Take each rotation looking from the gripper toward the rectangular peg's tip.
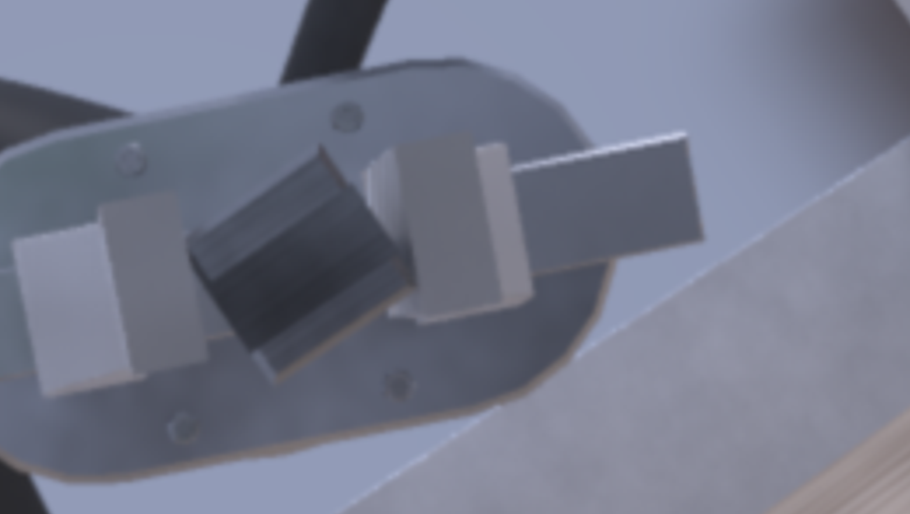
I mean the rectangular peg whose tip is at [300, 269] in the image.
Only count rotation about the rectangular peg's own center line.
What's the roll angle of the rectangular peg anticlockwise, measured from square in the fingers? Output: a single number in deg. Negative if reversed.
-24
